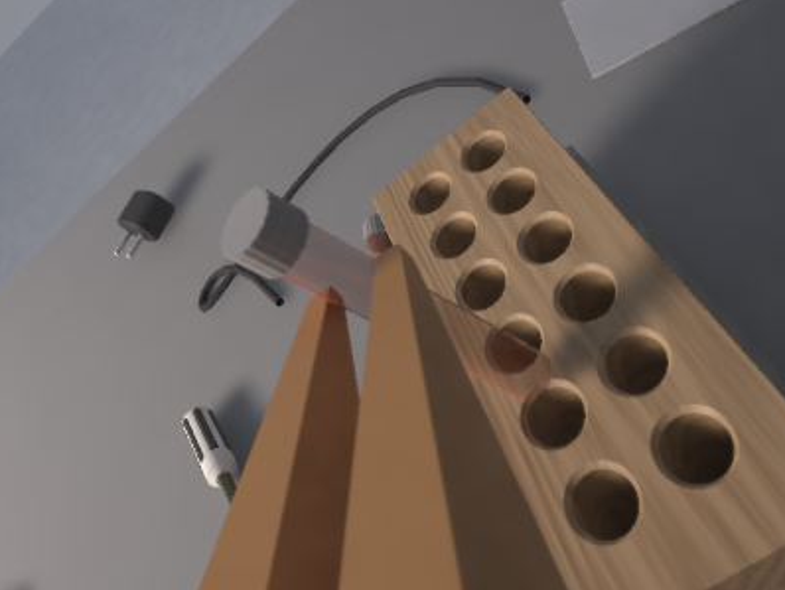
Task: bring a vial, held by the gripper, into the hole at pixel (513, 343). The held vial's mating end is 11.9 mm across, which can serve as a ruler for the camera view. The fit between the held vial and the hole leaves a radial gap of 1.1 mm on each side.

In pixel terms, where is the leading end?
(531, 375)
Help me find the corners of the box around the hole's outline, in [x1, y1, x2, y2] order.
[488, 317, 539, 370]
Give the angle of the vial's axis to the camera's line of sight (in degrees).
41 degrees
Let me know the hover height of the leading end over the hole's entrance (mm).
5.1 mm
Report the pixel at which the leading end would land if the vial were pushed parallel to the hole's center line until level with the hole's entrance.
(543, 384)
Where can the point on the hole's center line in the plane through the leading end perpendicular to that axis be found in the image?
(502, 334)
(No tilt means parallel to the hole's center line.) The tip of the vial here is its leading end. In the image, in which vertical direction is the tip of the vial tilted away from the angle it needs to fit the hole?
Up
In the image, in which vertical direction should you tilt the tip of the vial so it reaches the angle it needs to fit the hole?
Down
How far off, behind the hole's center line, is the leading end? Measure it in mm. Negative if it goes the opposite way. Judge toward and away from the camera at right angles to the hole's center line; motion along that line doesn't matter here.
-13.8
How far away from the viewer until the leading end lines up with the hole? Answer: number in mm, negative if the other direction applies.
13.8
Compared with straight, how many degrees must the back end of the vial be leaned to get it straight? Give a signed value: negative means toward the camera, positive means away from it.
-3°
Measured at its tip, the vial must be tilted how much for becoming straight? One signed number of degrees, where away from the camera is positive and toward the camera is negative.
+3°
